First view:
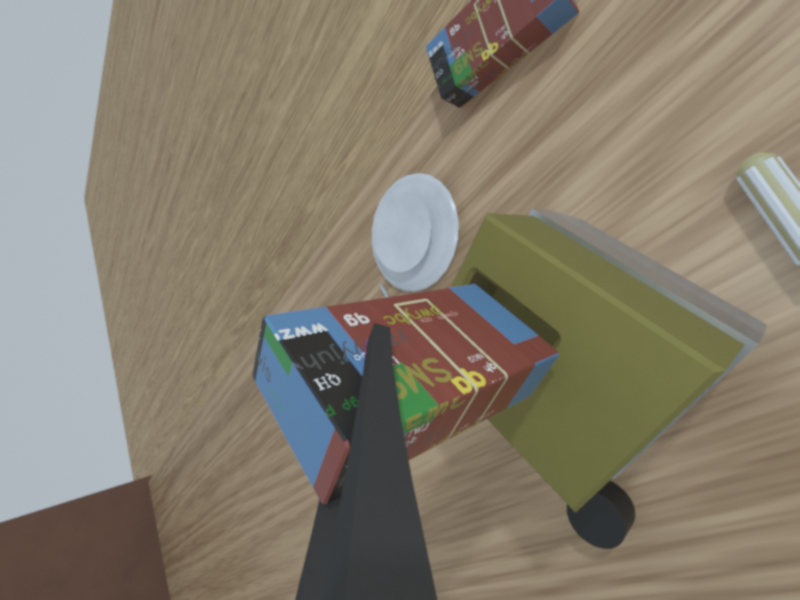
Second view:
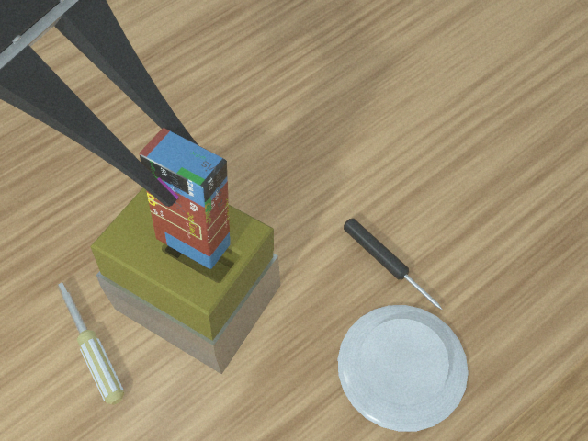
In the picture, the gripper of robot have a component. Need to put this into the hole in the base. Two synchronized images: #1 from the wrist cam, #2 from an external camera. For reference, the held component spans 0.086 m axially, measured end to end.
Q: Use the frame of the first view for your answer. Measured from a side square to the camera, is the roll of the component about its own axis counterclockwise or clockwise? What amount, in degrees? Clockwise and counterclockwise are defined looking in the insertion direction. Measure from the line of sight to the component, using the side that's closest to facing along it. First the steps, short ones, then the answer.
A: Across its tip, its midline runs from (463, 305) to (543, 375)
Square to the camera, that would run from (482, 287) to (519, 390)
So it's rolled about 35° counterclockwise
So: 35 degrees counterclockwise
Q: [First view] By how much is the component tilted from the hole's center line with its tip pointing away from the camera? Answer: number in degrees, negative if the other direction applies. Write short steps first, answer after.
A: If it were straight, the component would be seen about 35° from end-on
It's seen about 36° from end-on
Its tail end leans 36 - 35 = 1° farther from the camera, so its tip points closer to the camera
So: -1
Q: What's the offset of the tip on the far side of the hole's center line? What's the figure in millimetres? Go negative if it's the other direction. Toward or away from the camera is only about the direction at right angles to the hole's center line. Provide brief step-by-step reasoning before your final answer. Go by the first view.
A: The first view: tip at (500, 337), hole at (498, 324)
The second view: tip at (193, 241), hole at (202, 251)
Let g be the gap along the axis, d the offset away from the first view's camera, and s the offset downward in the first view
s ≈ 5.2 mm
In the first view it looks 0.6 mm out along the axis: 0.57 g + 0.82 d - 0.02 s = 0.6
In the second view it looks -4.6 mm across the axis (right is positive): 0.98 d - 0.21 s = -4.6
Solving: g = 6.4 mm, d = -3.6 mm
So: -3.6
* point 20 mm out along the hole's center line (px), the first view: (467, 333)
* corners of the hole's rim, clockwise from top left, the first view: (473, 270), (557, 337), (525, 382), (450, 314)
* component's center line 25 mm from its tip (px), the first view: (458, 351)
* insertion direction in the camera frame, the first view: [0.73, -0.12, 0.67]
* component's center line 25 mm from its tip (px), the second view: (190, 219)
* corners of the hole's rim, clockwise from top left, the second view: (185, 222), (240, 253), (219, 281), (163, 248)
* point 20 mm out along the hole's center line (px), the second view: (199, 234)
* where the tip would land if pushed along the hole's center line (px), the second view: (193, 246)
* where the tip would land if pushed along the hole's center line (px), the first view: (509, 334)
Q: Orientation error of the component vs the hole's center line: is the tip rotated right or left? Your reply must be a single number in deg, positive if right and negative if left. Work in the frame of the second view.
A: -1
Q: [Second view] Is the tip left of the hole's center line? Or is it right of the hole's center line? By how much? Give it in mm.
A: 4.6 mm left
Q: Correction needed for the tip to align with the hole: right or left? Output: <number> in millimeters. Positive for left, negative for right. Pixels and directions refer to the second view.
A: -4.6
